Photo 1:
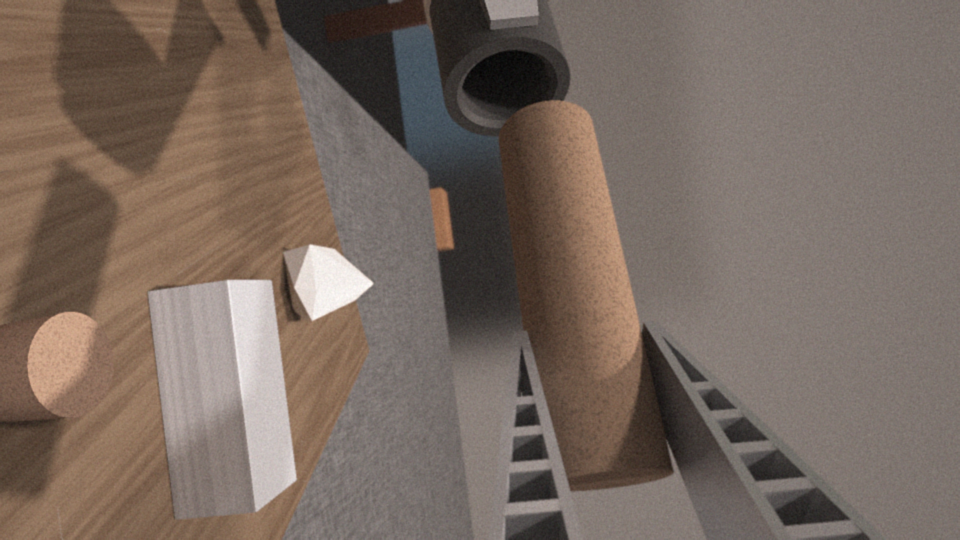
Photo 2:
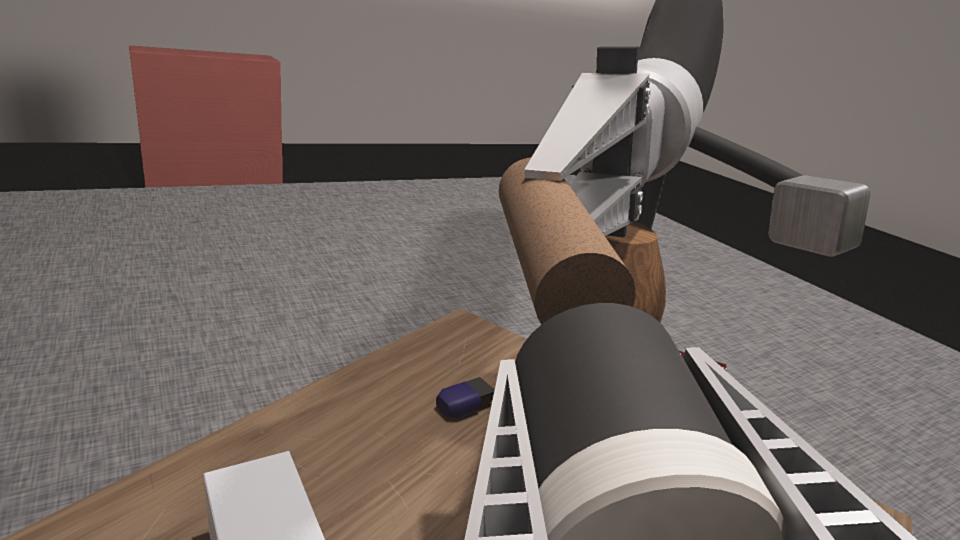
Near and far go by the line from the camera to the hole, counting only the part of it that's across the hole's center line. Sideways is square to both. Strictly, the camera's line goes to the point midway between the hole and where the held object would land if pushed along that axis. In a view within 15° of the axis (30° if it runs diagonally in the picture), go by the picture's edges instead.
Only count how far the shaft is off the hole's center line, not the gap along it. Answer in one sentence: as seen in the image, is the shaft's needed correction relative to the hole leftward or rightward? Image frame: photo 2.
Its needed correction is leftward.
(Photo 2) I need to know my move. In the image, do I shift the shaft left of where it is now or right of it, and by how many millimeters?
Left of it, 4.7 mm
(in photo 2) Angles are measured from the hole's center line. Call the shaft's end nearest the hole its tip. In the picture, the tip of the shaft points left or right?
right
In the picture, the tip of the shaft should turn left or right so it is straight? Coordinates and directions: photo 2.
left
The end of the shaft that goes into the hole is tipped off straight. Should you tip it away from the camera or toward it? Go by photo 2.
away
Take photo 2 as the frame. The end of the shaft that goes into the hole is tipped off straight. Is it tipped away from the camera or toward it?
toward
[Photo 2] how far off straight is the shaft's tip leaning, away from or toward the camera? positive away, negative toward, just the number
-3°
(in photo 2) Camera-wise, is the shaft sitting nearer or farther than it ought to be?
nearer
